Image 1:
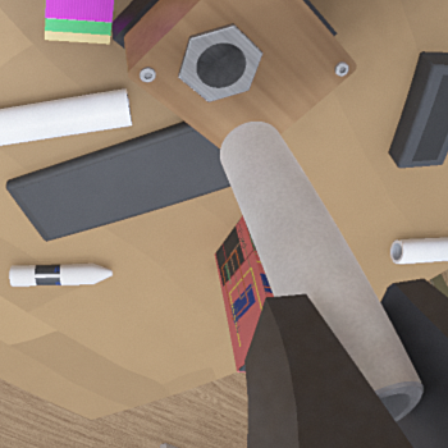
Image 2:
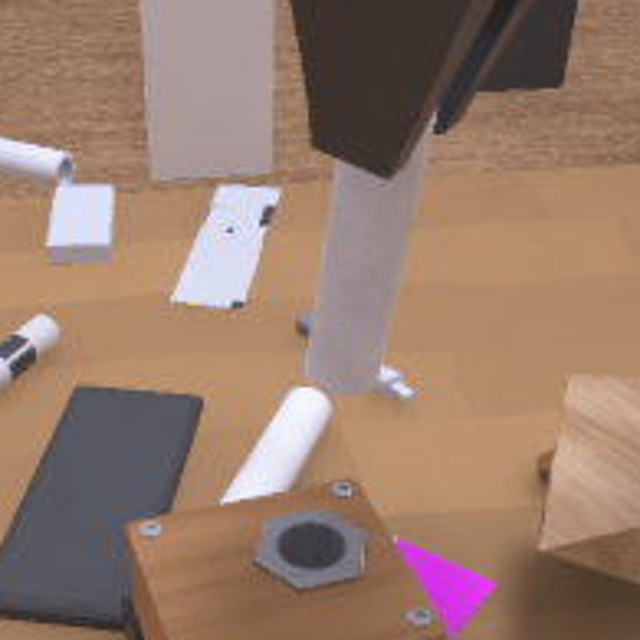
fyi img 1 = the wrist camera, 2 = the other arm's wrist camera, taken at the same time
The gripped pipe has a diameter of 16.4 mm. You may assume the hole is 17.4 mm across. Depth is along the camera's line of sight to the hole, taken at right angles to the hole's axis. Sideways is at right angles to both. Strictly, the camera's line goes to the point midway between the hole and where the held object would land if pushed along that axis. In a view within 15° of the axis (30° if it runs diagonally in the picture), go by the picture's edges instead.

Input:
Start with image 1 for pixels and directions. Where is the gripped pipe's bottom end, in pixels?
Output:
x=251, y=150
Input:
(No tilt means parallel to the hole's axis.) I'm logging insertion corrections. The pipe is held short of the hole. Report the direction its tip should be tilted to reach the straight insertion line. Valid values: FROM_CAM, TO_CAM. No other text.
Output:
TO_CAM
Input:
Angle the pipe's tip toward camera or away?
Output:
toward
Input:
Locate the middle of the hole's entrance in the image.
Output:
x=221, y=66
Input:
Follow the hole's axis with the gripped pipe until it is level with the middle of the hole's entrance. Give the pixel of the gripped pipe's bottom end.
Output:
x=213, y=56
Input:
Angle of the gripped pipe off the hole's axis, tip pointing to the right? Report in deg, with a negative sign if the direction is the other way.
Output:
-4
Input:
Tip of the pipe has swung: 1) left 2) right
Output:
1
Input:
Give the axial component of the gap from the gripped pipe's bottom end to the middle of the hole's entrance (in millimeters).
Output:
50.2
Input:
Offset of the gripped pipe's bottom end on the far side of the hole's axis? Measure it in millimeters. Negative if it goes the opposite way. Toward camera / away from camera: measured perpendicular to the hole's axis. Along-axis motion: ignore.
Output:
-4.7
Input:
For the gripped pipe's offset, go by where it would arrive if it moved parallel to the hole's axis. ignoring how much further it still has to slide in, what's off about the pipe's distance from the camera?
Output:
it's too close
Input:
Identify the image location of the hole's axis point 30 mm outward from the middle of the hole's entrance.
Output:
x=242, y=116
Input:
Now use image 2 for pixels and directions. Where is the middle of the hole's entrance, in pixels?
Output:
x=311, y=545
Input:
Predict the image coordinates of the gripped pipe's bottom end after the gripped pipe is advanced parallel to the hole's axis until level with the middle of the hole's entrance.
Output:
x=330, y=543
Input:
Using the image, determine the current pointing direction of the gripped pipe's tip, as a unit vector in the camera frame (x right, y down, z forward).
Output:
[-0.08, 0.69, 0.72]
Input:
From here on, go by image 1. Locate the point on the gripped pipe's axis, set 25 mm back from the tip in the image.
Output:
x=283, y=212
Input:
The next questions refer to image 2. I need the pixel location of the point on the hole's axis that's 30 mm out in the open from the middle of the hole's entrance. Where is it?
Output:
x=316, y=448
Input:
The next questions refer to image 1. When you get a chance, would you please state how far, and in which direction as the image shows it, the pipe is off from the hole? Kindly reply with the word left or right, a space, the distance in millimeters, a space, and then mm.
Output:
left 1.1 mm
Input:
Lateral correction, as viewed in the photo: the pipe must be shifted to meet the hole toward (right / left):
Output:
Right
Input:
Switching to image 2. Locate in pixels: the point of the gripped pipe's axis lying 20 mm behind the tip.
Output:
x=356, y=295
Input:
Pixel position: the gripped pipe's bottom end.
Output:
x=341, y=372
